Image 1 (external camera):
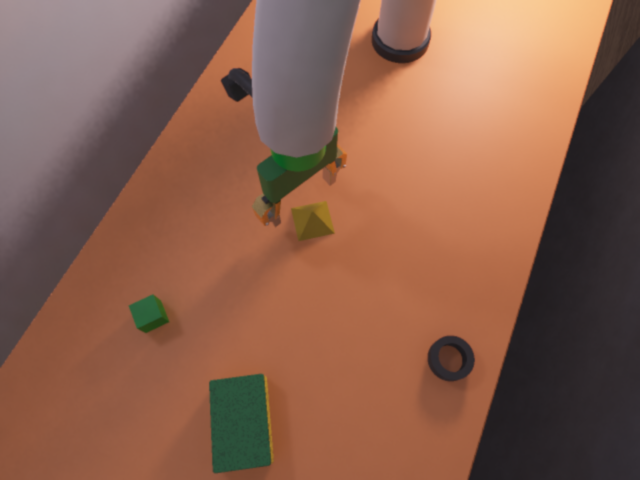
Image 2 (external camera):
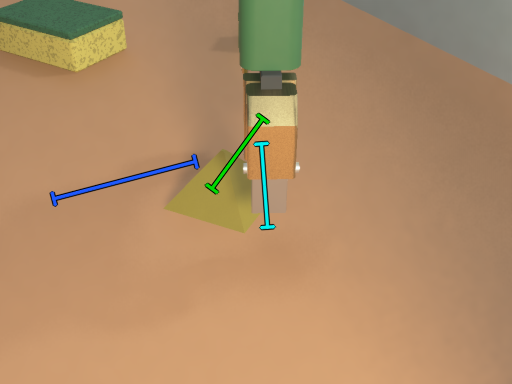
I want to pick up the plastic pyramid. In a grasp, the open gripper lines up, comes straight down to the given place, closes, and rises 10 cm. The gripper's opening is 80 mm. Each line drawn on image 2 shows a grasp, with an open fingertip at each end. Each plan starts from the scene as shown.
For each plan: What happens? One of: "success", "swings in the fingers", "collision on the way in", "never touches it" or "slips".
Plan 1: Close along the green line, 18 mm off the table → slips
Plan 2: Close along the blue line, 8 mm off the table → collision on the way in
